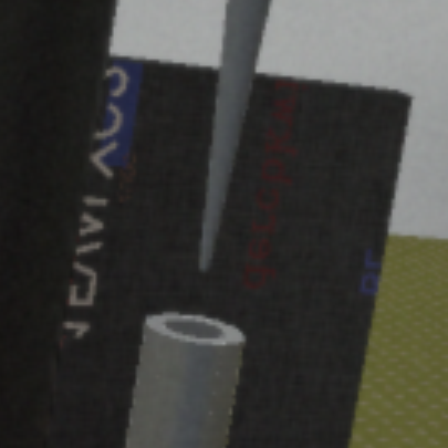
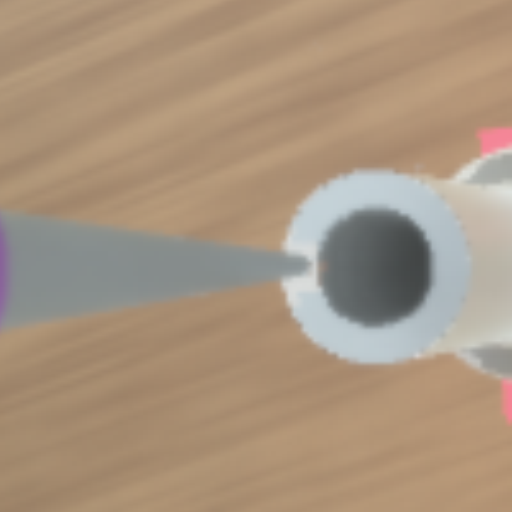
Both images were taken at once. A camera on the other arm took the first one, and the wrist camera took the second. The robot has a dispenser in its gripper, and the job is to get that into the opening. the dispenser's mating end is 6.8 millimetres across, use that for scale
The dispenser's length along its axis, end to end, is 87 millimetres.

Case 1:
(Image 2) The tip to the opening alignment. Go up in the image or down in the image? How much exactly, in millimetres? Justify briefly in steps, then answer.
Tip at (301, 265), opening at (374, 267)
Gap along the axis ≈ 8.7 mm
Pushed straight in, it lands at (335, 264)
Its miss has a component of 2.4 px up in the image
Scale that way ≈ 14.89 px/mm
Offset = 2.4 / 14.89 = 0.2 mm
Final answer: 0.2 mm down

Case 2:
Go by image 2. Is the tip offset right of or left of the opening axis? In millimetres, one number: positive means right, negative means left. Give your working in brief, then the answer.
Tip at (301, 265), opening at (374, 267)
Gap along the axis ≈ 8.7 mm
Pushed straight in, it lands at (335, 264)
Its miss has a component of 39.9 px left
Scale that way ≈ 14.46 px/mm
Offset = 39.9 / 14.46 = 2.8 mm
Final answer: -2.8

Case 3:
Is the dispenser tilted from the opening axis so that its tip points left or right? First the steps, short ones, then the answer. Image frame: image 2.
Tip at (301, 265)
30 mm back along its center line: (87, 268)
If it were straight, that would be at (151, 267)
The difference has a component of 65.7 px left
At about 18.04 px/mm, that's 65.7 / 18.04 = 3.6 mm
Its rear end leans asin(3.6 / 30) = 7° that way, so its tip points right
Final answer: right
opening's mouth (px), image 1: (195, 328)
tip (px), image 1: (203, 268)
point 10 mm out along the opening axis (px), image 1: (207, 254)
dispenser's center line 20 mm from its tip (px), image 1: (229, 118)
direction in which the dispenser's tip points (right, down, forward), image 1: [-0.16, 0.95, 0.28]
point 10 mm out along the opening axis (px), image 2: (338, 268)
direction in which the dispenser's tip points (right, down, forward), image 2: [0.37, 0.00, 0.93]
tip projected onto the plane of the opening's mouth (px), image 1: (193, 334)
